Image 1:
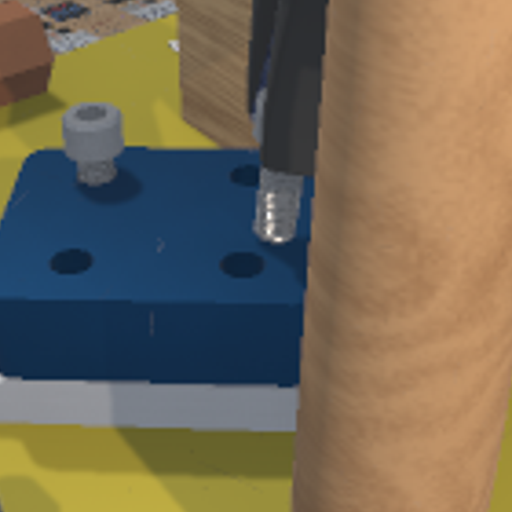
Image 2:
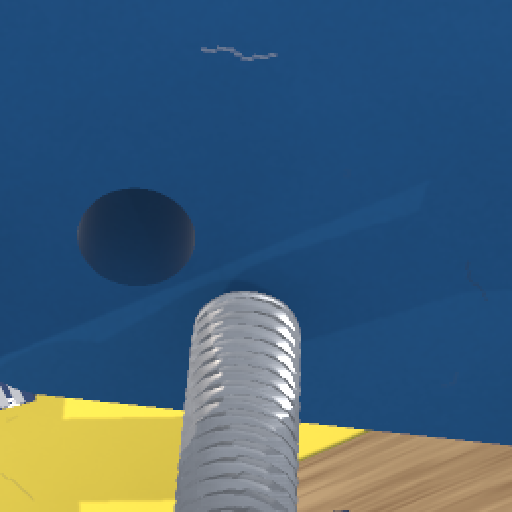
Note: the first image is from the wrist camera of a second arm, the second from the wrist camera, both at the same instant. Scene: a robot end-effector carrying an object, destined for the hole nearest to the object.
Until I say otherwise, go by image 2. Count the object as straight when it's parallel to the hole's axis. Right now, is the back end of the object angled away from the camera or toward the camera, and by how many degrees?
Away from the camera, 5.7 degrees

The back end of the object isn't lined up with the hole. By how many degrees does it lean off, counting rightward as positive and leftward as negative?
-2.8°

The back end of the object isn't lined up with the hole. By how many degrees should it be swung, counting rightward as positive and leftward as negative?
+2.8°

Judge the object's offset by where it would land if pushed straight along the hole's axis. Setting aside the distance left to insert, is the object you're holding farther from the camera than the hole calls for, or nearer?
Farther

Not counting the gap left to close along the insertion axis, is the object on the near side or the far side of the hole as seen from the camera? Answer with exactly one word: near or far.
far

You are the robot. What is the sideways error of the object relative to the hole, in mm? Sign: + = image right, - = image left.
+10.3 mm
